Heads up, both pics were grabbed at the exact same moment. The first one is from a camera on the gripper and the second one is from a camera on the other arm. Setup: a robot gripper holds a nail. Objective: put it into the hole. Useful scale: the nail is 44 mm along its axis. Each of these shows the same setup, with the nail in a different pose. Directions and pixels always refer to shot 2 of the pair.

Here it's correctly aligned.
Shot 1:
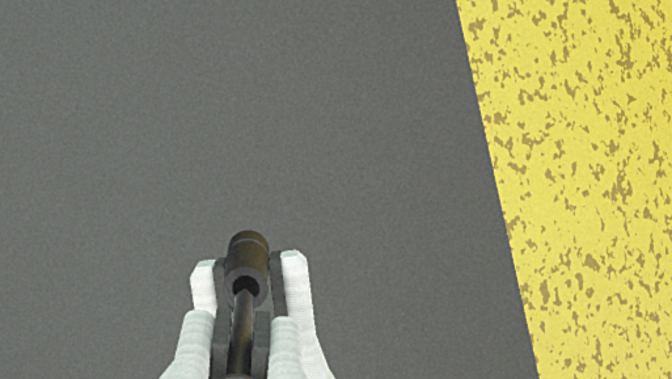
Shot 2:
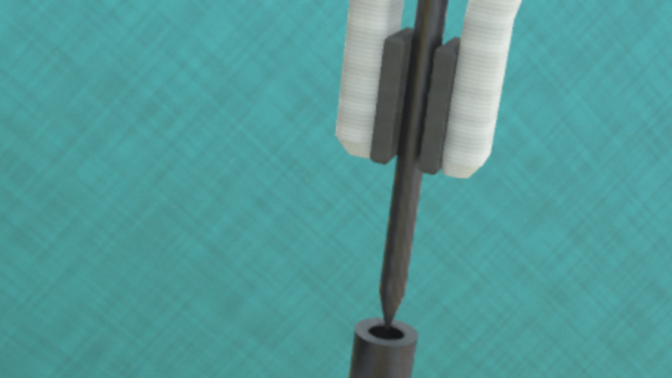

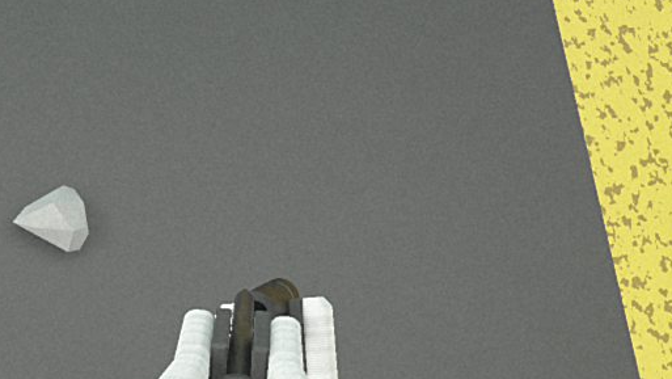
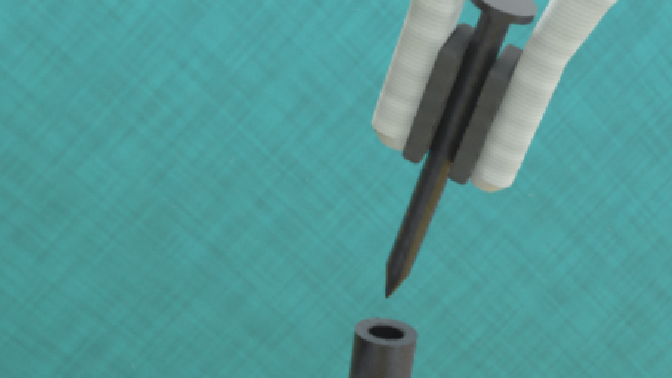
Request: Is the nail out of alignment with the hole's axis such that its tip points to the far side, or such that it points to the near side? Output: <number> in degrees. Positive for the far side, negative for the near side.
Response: 15
